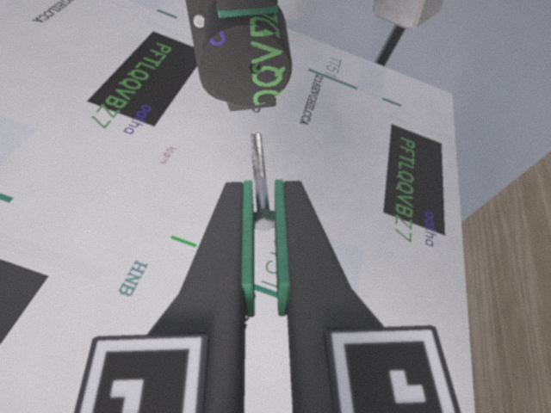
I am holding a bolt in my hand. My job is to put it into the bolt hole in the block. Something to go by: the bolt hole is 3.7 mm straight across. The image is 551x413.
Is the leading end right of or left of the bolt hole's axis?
left

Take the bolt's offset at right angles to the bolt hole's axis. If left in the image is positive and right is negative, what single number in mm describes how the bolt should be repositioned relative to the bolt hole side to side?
-0.9 mm

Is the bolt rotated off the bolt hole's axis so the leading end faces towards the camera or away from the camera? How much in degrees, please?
2 degrees towards

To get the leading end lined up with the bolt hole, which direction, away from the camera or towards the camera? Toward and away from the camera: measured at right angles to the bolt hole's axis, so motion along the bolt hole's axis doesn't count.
towards

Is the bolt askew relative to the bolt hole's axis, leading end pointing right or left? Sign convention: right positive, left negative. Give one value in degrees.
-2

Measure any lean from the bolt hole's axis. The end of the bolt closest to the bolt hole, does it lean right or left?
It leans left.

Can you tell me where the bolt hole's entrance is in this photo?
(255, 68)

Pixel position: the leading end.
(255, 135)

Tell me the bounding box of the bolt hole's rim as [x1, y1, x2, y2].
[248, 63, 261, 74]

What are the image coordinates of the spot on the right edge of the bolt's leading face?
(261, 135)

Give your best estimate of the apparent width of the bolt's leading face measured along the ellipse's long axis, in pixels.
12

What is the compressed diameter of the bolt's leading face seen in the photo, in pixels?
8

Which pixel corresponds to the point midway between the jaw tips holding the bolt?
(263, 201)

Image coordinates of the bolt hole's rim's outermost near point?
(254, 63)

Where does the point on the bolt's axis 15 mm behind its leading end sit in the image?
(260, 184)

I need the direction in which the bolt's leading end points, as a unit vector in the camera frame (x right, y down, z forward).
[-0.10, -0.84, 0.54]

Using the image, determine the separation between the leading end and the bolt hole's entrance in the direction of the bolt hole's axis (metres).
0.0255

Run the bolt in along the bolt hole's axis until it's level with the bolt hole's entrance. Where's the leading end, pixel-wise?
(252, 72)
